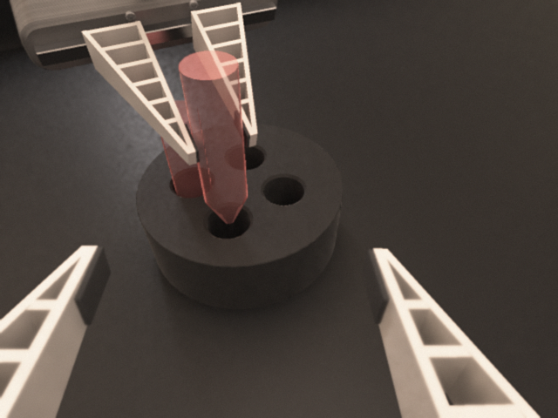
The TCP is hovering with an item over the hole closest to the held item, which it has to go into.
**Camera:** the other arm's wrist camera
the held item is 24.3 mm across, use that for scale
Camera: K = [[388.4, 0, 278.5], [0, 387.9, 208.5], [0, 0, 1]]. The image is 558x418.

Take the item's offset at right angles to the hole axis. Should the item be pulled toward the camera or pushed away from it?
pushed

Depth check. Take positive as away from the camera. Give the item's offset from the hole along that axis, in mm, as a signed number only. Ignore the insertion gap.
-3.0
